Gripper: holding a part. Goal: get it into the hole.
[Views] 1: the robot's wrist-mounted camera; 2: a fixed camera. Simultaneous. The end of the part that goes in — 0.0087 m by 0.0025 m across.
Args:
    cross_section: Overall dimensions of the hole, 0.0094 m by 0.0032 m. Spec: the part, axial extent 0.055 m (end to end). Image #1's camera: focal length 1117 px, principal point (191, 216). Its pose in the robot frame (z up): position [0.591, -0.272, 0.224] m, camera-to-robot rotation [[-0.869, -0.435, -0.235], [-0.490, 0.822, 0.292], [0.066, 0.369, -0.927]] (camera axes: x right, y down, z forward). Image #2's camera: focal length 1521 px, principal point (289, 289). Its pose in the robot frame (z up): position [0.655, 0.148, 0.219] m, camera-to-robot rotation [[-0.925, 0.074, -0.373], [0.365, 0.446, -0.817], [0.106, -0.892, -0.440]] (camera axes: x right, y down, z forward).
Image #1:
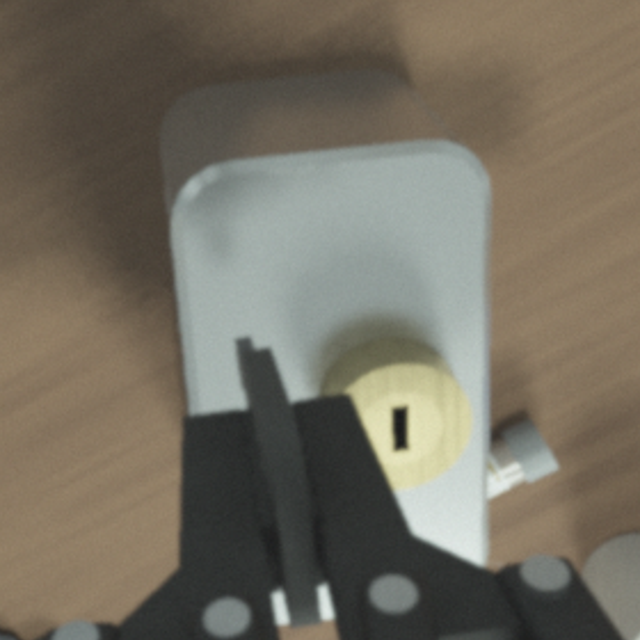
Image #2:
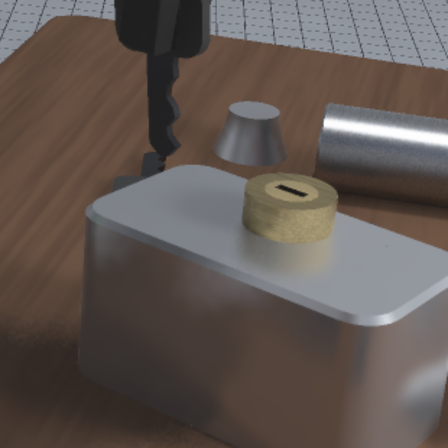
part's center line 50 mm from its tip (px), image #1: (290, 518)
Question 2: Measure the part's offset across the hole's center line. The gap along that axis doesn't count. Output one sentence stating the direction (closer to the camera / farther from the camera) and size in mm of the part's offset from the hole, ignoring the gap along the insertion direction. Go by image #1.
The part is 29.3 mm closer to the camera.
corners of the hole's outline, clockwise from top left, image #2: (274, 187), (280, 184), (309, 194), (302, 197)
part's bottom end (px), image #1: (244, 356)
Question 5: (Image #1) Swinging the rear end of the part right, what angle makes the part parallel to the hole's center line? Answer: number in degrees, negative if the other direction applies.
-2
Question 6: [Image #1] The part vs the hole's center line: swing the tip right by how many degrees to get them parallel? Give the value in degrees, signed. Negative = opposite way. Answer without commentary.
2
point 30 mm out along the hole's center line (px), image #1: (448, 538)
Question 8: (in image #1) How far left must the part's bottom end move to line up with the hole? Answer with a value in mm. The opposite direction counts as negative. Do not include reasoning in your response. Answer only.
-20.4
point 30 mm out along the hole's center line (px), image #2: (303, 86)
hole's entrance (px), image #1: (400, 428)
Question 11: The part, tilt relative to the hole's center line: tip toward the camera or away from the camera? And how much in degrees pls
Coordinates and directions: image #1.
away, 7°
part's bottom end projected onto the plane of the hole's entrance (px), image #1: (237, 325)
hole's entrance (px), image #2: (291, 191)
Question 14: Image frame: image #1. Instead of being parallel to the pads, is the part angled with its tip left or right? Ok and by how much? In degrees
left, 1°
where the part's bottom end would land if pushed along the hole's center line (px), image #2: (163, 191)
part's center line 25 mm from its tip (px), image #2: (163, 61)
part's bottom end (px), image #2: (165, 155)
